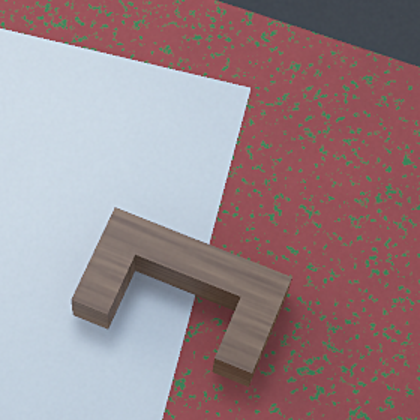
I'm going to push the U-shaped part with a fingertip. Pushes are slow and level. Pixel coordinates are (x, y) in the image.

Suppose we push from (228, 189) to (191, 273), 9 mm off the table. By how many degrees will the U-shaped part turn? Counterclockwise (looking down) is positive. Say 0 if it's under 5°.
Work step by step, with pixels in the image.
In the image, it goes mostly down.
The center of mass is at (185, 286).
The push's line passes through the center of mass.
Pushing down, through the center of mass, slides it with almost no turn.
Answer: 0
